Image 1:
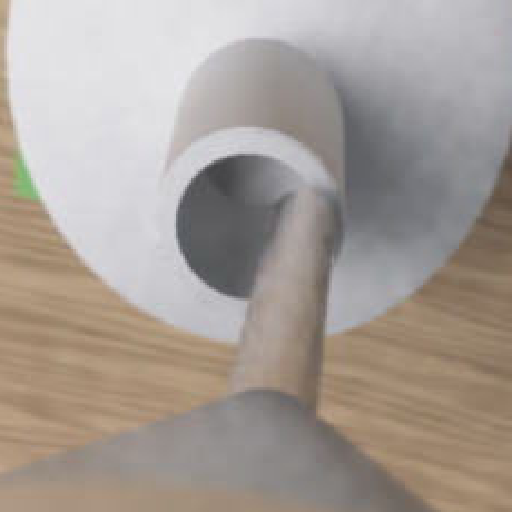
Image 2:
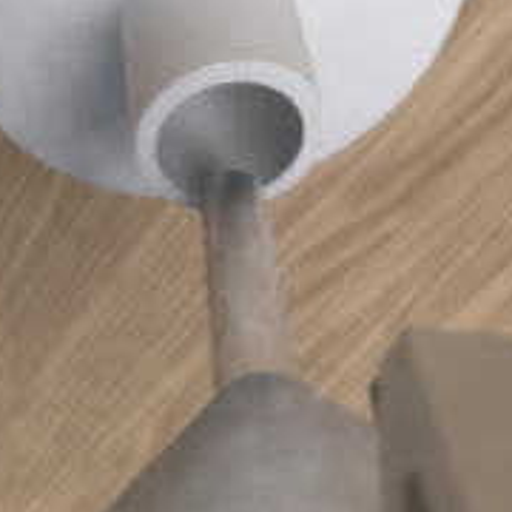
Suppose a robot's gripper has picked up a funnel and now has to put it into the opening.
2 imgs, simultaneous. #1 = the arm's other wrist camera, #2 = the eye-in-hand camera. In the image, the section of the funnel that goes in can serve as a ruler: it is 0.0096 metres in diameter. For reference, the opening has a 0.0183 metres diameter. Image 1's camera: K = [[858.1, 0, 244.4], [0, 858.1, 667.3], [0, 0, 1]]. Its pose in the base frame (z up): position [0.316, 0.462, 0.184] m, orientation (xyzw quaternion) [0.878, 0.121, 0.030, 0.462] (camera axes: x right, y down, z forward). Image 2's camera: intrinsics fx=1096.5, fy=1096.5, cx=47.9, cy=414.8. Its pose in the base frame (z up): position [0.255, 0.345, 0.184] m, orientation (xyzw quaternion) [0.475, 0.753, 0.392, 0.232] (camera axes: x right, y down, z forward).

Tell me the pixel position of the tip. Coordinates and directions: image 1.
(302, 221)
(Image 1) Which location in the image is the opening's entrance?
(249, 231)
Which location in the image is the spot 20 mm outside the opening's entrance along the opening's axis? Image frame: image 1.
(239, 328)
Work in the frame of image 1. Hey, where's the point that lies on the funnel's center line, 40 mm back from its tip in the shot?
(260, 464)
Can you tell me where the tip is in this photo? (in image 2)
(231, 195)
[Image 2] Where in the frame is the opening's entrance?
(229, 143)
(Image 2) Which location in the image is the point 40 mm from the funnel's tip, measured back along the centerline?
(266, 439)
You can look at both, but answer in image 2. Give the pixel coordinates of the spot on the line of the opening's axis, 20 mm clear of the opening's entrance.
(250, 262)
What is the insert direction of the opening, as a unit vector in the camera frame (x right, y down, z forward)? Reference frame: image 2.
[-0.02, -0.81, 0.59]
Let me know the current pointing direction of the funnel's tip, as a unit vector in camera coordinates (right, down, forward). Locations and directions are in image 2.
[0.02, -0.76, 0.65]
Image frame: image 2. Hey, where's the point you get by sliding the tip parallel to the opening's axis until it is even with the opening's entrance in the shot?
(229, 185)
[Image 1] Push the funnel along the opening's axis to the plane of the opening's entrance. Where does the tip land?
(303, 213)
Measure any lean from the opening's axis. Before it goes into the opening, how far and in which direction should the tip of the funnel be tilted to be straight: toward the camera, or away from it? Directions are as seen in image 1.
4° away from the camera
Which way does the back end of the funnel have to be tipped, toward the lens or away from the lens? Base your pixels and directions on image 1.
Toward the lens
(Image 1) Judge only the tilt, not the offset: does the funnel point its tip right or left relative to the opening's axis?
right
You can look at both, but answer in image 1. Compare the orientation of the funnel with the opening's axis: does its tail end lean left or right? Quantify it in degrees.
left, 4°
